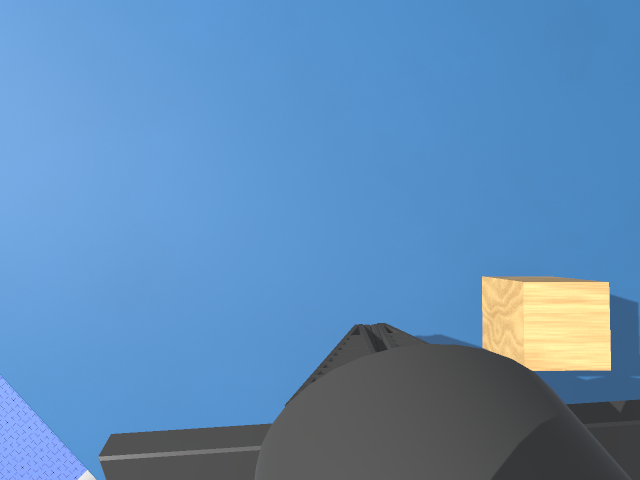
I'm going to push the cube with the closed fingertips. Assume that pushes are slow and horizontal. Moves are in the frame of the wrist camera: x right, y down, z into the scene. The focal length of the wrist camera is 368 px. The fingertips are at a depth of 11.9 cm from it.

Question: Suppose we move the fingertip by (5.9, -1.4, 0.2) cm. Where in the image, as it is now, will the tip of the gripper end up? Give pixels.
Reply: (546, 286)

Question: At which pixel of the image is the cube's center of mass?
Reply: (539, 318)

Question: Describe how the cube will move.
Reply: It slides, and turns clockwise by about 30° (seen from above).
